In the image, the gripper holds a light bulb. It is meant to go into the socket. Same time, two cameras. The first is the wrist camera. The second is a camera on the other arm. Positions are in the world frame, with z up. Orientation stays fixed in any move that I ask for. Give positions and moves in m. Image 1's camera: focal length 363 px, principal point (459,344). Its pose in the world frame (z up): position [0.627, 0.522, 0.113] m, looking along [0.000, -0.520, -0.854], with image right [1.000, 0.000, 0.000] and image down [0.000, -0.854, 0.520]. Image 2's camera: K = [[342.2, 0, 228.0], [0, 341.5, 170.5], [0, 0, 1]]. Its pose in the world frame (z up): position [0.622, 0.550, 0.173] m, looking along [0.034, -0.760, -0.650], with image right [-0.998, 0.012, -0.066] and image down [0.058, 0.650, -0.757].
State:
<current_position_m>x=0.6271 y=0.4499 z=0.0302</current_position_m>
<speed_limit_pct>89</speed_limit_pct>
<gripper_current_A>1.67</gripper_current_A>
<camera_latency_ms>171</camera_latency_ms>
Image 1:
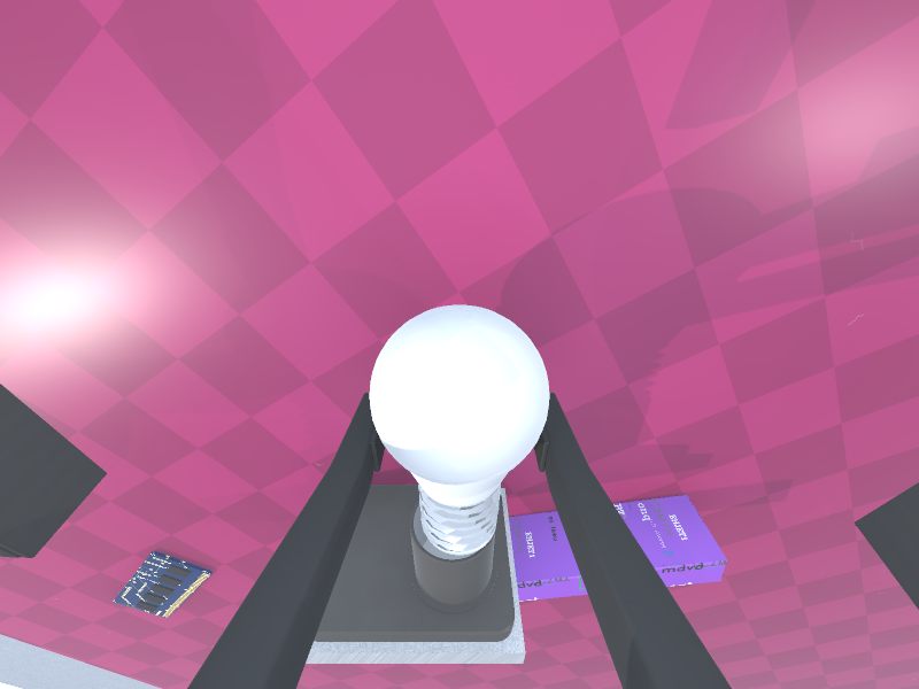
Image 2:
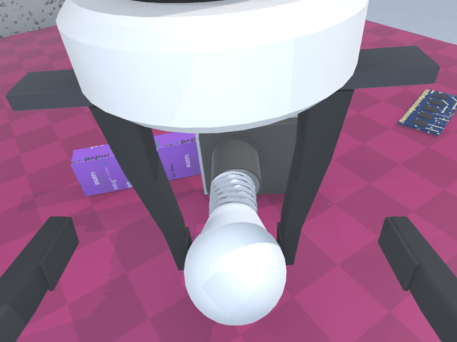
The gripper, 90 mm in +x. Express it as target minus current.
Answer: x=0.0900 y=0.0000 z=0.0000
